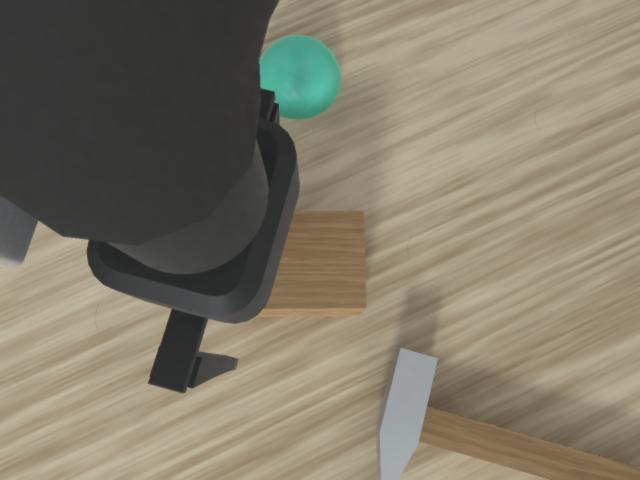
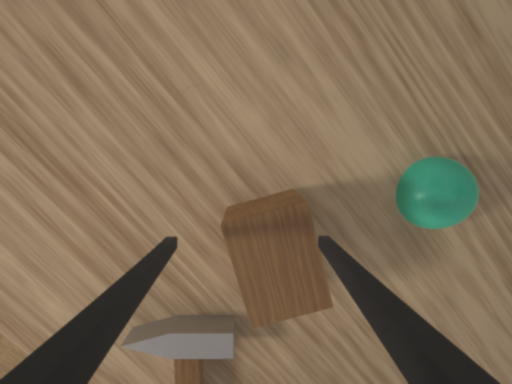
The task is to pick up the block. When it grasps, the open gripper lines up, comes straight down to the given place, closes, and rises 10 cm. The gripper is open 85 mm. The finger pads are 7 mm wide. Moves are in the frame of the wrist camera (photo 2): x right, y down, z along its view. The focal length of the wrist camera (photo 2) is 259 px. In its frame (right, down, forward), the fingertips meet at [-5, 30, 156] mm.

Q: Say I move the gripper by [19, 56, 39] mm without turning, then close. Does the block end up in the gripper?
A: No

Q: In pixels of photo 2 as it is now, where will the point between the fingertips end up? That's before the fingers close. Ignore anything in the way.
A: [274, 305]

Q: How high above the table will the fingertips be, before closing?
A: 32 mm

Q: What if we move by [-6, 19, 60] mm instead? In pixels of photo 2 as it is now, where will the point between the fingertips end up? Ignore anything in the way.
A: [242, 250]

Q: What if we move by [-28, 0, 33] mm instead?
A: [211, 232]

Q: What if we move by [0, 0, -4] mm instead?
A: [248, 242]

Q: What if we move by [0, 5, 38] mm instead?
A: [249, 238]

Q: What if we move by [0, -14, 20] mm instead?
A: [249, 215]

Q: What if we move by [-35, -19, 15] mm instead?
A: [196, 207]

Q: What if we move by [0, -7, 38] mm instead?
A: [249, 221]
